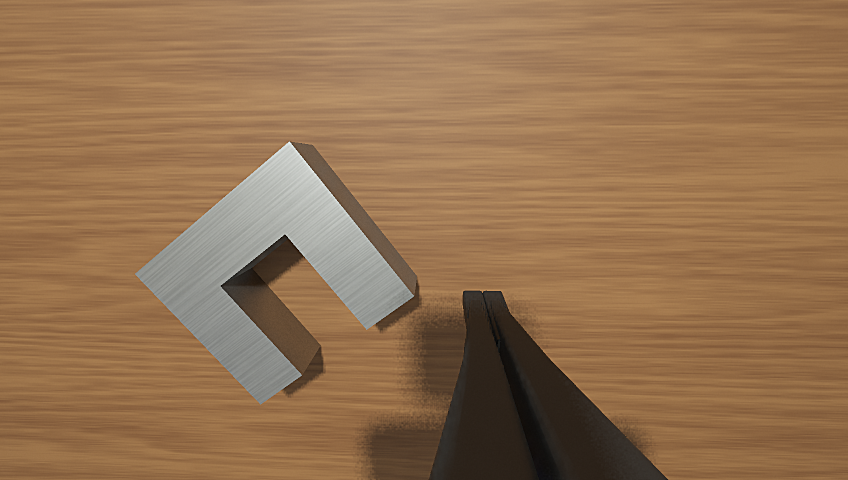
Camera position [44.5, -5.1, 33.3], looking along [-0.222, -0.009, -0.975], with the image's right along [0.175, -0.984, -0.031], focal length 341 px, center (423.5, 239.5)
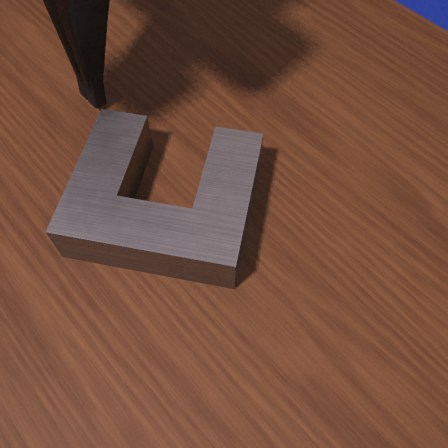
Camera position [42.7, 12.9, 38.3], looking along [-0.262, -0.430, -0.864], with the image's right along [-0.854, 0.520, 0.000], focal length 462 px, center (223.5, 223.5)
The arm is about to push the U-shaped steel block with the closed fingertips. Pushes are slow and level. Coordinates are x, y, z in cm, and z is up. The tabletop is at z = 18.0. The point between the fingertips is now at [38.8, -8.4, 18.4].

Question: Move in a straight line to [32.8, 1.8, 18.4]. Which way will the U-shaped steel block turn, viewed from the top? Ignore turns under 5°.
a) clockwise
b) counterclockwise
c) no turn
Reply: a

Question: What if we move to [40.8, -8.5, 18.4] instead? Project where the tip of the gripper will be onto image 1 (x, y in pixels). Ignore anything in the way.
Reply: [493, 257]

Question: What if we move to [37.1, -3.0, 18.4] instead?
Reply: [362, 310]
